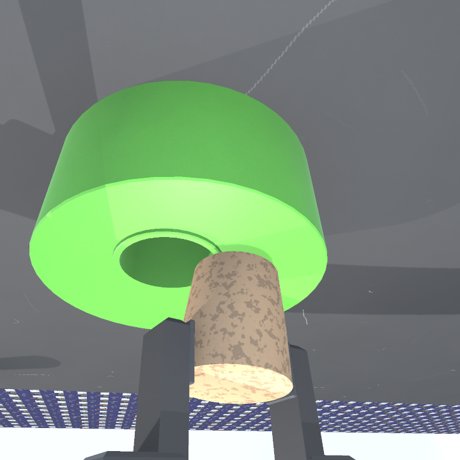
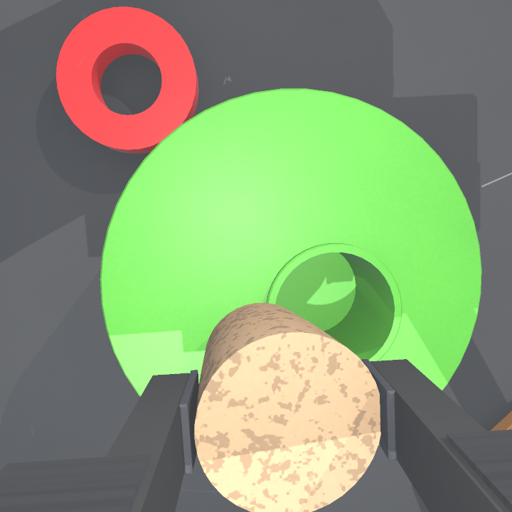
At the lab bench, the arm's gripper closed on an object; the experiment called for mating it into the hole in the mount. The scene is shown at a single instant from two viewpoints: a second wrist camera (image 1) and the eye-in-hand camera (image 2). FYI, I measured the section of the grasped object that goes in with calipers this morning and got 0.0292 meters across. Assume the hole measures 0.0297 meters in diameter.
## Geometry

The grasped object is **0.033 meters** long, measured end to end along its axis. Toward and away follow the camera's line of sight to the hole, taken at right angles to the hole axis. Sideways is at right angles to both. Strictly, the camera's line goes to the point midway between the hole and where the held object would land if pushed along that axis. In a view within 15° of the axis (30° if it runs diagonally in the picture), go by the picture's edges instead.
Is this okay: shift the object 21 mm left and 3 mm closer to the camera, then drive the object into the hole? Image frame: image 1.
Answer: No. Swing the object's back end 4° right and 3° farther from the camera, pivoting on its leading end. Then make that move, and guide it straight in.
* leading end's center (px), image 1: [236, 276]
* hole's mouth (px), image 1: [169, 265]
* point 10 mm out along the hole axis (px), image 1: [166, 294]
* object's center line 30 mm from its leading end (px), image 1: [232, 372]
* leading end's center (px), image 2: [260, 356]
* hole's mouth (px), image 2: [334, 312]
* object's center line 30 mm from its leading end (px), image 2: [286, 416]
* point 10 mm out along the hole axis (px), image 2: [345, 323]
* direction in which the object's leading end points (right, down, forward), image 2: [-0.14, -0.10, 0.99]
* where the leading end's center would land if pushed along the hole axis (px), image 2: [259, 353]
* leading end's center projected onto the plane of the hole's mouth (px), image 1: [235, 270]
